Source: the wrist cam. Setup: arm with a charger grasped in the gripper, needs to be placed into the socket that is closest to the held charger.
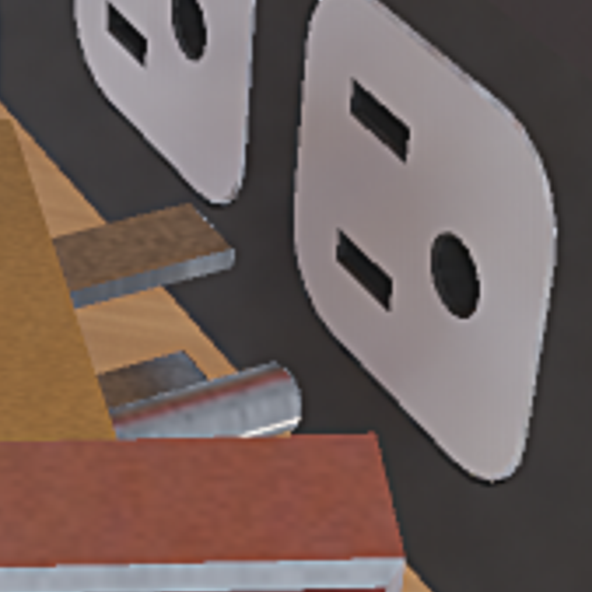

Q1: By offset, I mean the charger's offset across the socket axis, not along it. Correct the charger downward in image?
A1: No
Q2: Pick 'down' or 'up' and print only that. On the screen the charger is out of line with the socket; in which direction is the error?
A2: down
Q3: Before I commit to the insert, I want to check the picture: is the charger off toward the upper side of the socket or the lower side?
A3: It's off toward the lower side in the picture.
